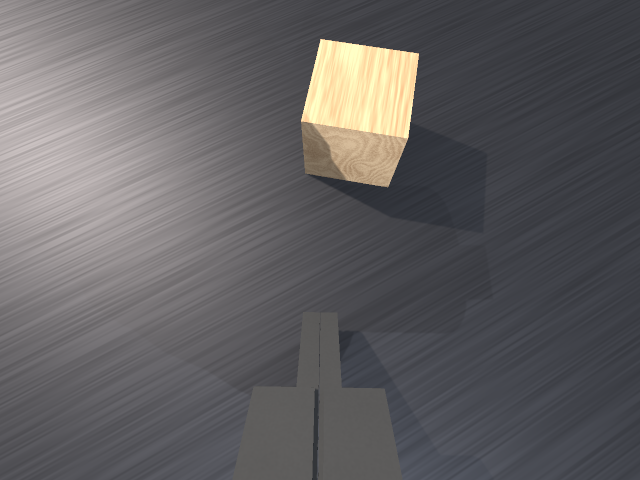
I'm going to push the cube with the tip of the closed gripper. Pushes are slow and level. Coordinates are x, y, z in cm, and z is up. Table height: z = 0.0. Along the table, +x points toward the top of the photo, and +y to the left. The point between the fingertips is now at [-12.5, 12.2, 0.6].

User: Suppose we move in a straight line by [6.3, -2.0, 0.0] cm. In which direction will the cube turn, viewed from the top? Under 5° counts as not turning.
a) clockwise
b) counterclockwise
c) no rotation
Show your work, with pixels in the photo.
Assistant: The push goes from [320, 321] to [368, 163].
In the photo, it goes mostly up.
The center of mass is at [356, 118]. Projected to the push's height, it's at [354, 136].
The push's line passes right of the center of mass.
Pushing up, right of the center of mass, turns it counterclockwise.
Answer: b

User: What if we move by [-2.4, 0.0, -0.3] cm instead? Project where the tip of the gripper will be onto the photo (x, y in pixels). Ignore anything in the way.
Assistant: [320, 394]

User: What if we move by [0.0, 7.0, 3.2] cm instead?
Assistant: [62, 311]

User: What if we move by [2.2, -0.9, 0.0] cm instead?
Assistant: [344, 262]

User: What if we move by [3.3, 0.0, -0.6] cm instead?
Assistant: [320, 237]
